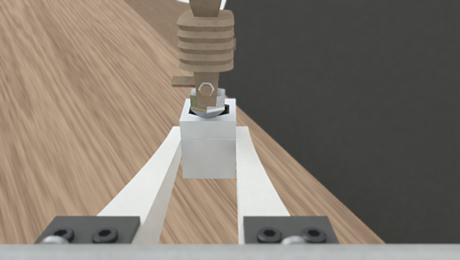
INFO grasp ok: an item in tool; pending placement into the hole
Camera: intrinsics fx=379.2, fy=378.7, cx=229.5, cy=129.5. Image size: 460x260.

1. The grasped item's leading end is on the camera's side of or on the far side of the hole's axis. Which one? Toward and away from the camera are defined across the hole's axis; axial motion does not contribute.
Camera's side
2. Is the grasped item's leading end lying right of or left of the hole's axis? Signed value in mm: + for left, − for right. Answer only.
1
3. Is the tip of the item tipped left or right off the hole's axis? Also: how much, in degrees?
1.1° left
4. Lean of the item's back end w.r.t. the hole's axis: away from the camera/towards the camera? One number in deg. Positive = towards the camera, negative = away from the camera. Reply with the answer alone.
-1.8
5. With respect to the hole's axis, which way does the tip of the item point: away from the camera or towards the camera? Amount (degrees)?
1.8° towards
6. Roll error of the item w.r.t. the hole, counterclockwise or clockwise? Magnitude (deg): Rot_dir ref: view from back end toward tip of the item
0.0°
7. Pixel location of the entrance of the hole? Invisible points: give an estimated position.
[209, 109]
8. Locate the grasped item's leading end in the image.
[208, 115]
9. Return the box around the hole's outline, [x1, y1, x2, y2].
[190, 102, 227, 116]
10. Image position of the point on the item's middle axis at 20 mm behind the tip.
[207, 60]
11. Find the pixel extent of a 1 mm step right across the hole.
2.7
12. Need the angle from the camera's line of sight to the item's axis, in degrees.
68.8
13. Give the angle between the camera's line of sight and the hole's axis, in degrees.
68.0
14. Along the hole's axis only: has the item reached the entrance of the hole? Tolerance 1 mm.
Yes
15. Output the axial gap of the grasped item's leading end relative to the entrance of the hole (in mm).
0
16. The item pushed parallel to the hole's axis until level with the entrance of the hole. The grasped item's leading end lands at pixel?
[208, 116]
